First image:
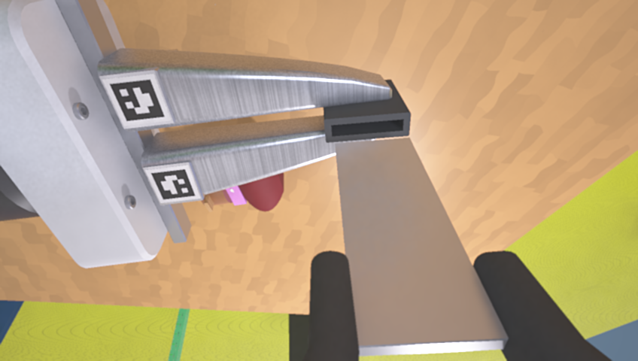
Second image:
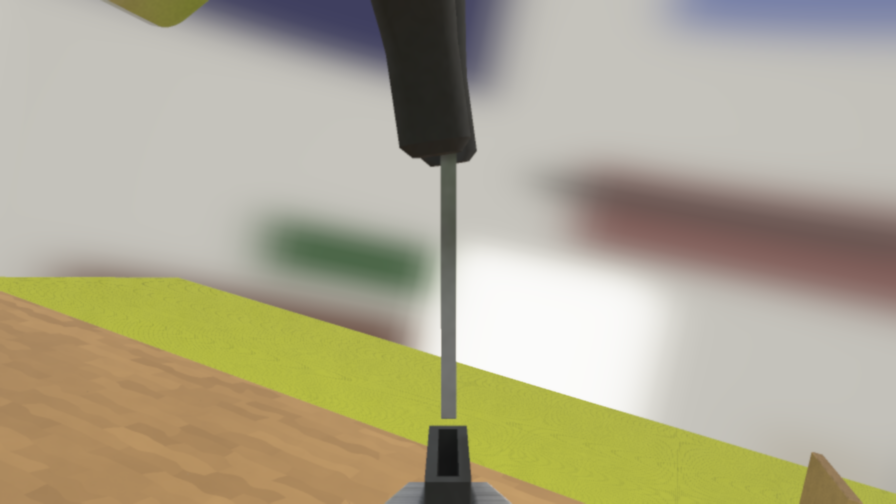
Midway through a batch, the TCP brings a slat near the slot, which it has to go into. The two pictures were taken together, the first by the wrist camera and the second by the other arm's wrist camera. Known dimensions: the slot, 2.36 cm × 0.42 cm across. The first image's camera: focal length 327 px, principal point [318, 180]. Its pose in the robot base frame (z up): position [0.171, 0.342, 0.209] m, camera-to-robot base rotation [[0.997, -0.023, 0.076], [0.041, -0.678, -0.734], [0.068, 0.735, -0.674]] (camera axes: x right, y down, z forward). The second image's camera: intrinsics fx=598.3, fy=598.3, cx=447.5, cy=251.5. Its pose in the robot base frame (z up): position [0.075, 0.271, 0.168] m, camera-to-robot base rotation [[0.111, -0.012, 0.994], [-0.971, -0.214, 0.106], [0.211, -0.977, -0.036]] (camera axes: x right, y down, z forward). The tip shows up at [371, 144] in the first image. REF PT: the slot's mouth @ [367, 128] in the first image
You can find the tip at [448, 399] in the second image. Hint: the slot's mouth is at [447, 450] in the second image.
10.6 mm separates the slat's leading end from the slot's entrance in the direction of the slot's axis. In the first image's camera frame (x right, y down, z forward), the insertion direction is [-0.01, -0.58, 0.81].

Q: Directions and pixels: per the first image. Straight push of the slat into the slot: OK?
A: Yes. It's lined up and straight, so push it straight in.

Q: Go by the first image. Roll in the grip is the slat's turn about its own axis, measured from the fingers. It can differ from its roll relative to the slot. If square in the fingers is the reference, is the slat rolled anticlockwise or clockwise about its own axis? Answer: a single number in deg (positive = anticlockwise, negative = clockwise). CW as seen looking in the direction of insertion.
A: 5
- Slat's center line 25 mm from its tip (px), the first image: [386, 195]
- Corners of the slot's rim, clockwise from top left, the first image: [331, 125], [403, 119], [403, 130], [331, 136]
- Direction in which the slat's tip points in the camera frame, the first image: [-0.01, -0.58, 0.81]
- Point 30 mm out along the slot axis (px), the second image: [447, 304]
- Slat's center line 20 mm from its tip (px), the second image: [448, 302]
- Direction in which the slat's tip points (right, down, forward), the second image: [0.00, 1.00, 0.08]
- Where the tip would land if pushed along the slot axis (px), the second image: [448, 450]
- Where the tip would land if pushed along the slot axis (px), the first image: [367, 128]
